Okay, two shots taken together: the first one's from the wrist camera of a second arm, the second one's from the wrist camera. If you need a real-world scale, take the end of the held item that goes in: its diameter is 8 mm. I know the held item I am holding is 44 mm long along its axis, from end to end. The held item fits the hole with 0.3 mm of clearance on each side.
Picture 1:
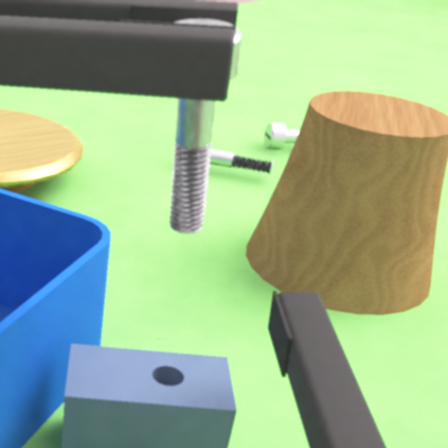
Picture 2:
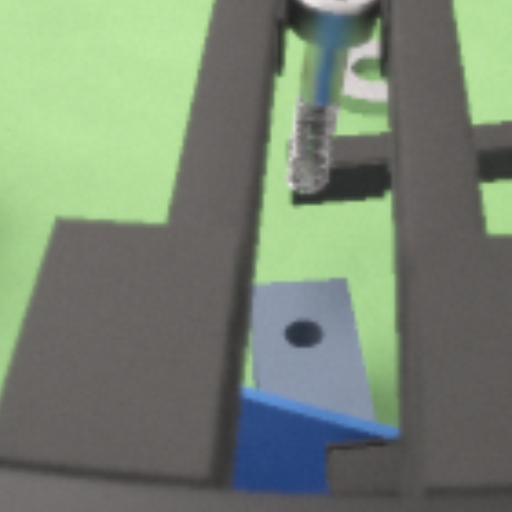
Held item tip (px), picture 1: (186, 225)
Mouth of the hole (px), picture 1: (168, 375)
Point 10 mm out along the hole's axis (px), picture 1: (173, 345)
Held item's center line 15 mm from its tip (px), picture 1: (191, 166)
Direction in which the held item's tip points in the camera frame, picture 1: [0.01, 0.77, 0.63]
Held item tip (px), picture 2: (306, 181)
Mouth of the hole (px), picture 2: (303, 333)
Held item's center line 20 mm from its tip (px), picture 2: (319, 97)
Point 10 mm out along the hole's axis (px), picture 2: (304, 301)
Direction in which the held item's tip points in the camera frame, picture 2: [-0.11, 0.84, 0.52]
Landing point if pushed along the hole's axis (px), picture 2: (302, 338)
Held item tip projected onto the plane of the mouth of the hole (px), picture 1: (162, 374)
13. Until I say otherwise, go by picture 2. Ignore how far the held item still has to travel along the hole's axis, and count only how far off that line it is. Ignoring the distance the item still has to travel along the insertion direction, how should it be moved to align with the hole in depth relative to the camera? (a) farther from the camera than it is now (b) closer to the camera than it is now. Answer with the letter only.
a
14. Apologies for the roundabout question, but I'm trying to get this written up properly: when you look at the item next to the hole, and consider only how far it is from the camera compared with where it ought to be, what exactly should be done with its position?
Move it farther from the camera
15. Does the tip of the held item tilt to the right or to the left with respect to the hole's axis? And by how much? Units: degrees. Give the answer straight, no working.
Left, 6°
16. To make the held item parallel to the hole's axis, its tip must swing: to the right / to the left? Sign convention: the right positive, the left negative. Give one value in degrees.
6
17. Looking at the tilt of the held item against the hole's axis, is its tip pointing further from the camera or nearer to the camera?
Further
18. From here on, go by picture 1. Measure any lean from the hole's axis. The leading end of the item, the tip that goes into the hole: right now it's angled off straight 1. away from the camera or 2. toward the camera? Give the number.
1
